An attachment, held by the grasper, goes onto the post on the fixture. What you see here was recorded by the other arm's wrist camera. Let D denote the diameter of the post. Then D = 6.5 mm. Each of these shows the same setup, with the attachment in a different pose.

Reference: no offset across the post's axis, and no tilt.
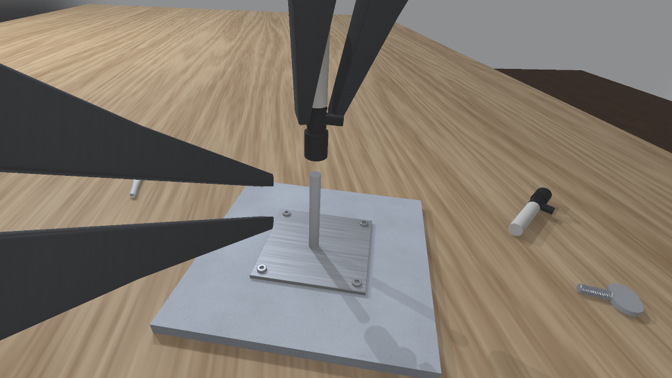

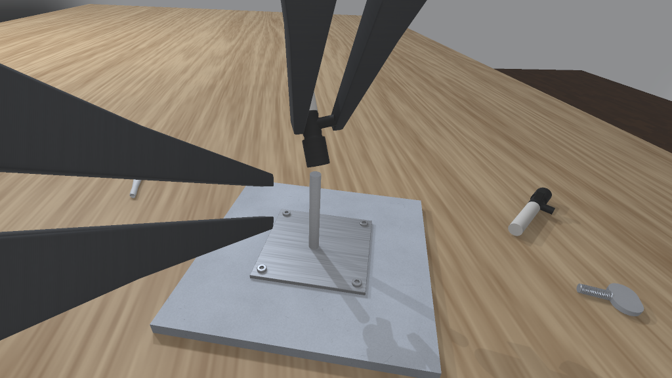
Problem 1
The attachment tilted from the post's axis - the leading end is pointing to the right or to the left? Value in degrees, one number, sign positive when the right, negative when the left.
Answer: 12
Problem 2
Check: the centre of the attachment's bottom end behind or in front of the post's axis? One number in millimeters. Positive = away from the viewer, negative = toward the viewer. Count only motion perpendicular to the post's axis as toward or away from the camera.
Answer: -4.5
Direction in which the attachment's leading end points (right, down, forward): [0.18, 0.98, 0.03]

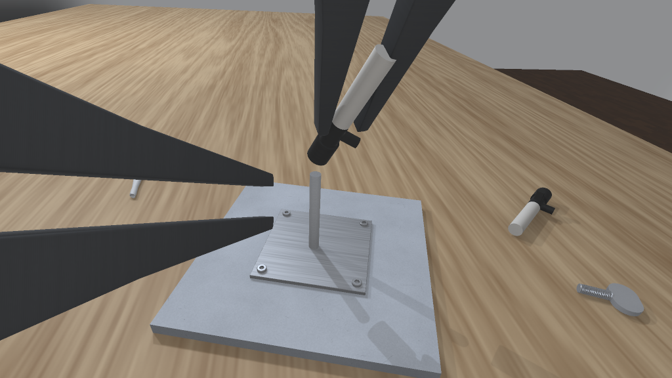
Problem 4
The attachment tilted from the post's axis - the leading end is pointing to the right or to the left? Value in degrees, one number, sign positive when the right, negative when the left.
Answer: -22
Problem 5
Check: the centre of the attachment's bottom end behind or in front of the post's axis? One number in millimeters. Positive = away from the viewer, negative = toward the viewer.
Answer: 2.7
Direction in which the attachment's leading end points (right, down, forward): [-0.43, 0.53, 0.73]

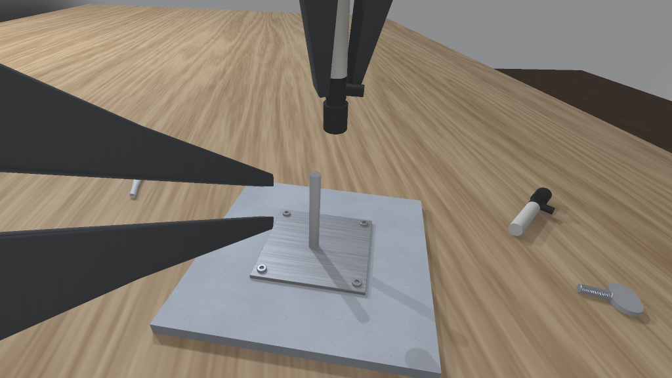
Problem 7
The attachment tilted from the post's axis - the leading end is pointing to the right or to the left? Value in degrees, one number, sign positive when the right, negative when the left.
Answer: 2
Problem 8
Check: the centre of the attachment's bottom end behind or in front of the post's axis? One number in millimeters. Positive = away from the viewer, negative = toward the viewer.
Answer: 3.1
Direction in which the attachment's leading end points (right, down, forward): [-0.02, 0.78, 0.63]
